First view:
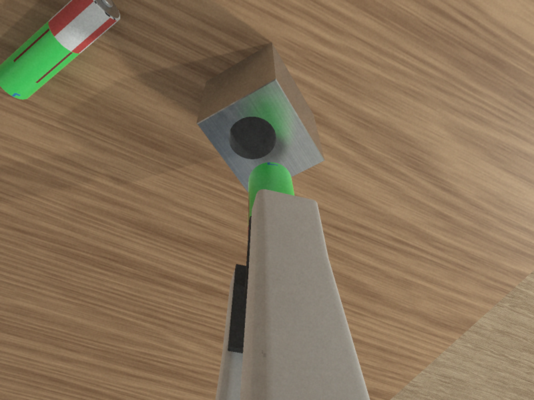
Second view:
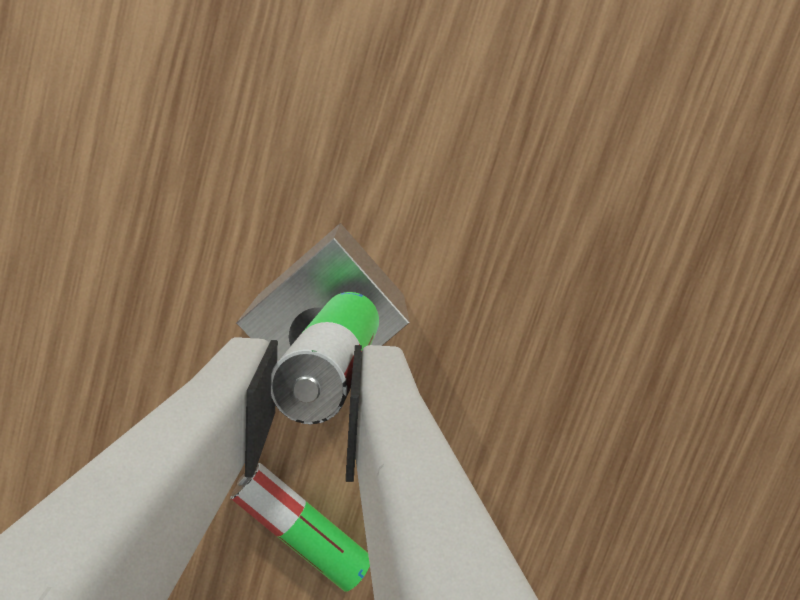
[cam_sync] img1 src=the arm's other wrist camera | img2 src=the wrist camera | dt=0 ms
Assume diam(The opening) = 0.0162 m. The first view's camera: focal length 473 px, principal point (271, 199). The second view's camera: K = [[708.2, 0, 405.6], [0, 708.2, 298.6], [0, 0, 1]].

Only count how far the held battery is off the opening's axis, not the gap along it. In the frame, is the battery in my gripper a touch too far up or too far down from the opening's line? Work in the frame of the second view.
up
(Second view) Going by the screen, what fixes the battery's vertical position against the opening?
Bring it lower
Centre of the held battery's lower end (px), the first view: (270, 181)
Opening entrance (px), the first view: (252, 138)
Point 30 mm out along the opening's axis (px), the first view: (252, 187)
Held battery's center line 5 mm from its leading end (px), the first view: (270, 188)
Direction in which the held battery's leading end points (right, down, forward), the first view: [-0.04, -0.46, 0.89]
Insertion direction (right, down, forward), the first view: [-0.03, -0.57, 0.82]
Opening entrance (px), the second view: (319, 336)
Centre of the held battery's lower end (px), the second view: (350, 319)
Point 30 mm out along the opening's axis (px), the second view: (309, 371)
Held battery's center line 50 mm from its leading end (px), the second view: (307, 388)
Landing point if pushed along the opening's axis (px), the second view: (352, 309)
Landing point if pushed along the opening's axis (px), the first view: (269, 164)
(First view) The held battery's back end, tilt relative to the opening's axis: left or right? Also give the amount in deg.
Right, 1°
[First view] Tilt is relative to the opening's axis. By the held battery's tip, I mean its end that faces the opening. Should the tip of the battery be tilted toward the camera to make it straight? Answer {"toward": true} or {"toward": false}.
{"toward": true}
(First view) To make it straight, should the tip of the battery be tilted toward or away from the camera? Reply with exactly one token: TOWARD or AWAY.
TOWARD
